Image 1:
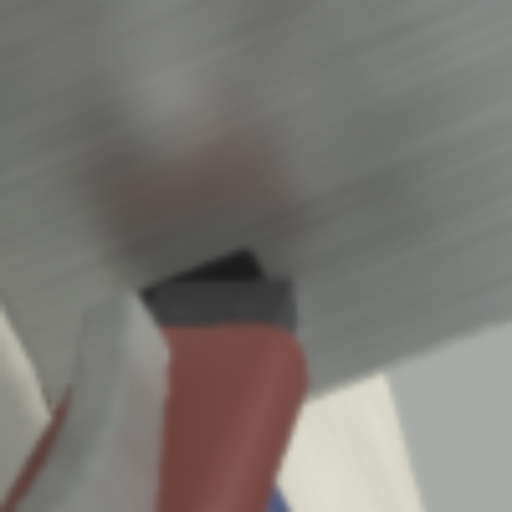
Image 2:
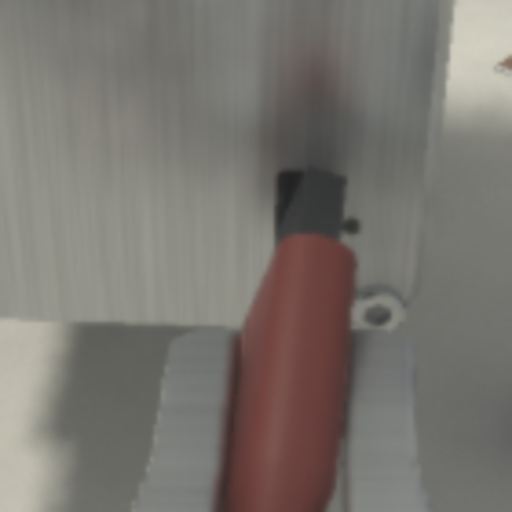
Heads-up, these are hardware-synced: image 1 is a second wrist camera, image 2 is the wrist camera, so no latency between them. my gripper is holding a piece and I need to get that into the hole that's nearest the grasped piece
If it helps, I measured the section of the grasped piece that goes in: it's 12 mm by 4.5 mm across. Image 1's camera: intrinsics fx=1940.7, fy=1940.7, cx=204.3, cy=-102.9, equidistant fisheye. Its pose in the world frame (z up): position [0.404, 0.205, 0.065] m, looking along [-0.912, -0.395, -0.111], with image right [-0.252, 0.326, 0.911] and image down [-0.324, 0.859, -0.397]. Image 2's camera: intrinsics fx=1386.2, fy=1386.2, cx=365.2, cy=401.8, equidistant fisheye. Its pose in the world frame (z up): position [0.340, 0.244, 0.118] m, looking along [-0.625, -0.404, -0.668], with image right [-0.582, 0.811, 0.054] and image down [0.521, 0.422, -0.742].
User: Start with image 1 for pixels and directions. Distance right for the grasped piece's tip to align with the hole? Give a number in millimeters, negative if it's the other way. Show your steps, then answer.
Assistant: Leading end at (228, 303), hole at (193, 302)
Gap along the axis ≈ 1.3 mm
Pushed straight in, it lands at (229, 296)
Its miss has a component of 35.3 px right
Scale that way ≈ 11.42 px/mm
Offset = 35.3 / 11.42 = 3.1 mm
=> -3.1
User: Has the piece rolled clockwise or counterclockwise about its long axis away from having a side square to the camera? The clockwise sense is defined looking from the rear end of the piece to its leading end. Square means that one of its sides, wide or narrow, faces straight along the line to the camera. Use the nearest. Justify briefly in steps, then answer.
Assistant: Across its leading end, its midline runs from (162, 304) to (296, 300)
Square to the camera, that would run from (166, 274) to (292, 330)
So it's rolled about 29° counterclockwise
=> counterclockwise
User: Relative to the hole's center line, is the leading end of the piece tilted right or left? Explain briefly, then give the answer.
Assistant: Leading end at (228, 303)
20 mm back along its center line: (177, 416)
If it were straight, that would be at (228, 413)
The difference has a component of 50.6 px left
At about 12.88 px/mm, that's 50.6 / 12.88 = 3.9 mm
Its rear end leans asin(3.9 / 20) = 11° that way, so its leading end points right
=> right
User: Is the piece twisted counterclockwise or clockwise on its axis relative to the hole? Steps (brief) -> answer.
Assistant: Across its leading end, its midline runs from (162, 304) to (296, 300)
Matched to the hole, that would run from (168, 322) to (291, 283)
So it's rolled about 17° clockwise
=> clockwise
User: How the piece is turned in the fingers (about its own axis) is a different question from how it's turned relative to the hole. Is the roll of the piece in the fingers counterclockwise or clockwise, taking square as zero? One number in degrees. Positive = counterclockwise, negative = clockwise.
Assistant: -19
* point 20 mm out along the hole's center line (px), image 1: (188, 411)
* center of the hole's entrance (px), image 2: (302, 223)
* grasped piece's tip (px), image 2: (310, 207)
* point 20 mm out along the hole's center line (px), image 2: (295, 339)
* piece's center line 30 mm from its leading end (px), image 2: (280, 434)
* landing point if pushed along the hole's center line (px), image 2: (310, 200)
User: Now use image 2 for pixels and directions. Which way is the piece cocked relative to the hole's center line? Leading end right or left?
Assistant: right
